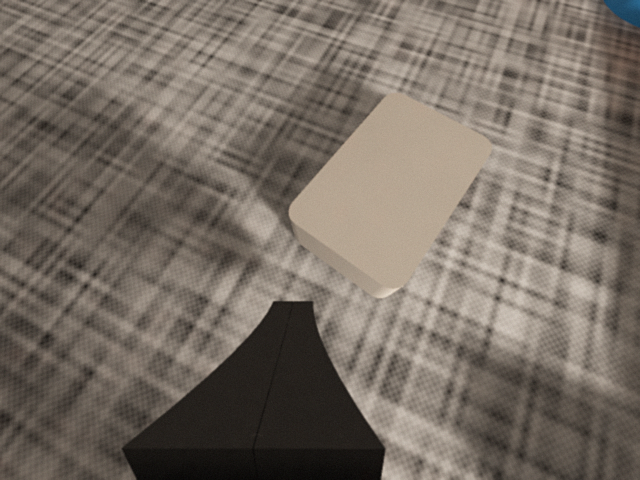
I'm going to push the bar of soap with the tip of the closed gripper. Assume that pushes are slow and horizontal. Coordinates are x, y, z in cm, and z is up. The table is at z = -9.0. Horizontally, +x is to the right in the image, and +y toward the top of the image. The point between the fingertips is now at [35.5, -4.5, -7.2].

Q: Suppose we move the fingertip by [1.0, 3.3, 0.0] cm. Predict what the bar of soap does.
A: It slides, and turns clockwise by about 10° (seen from above).
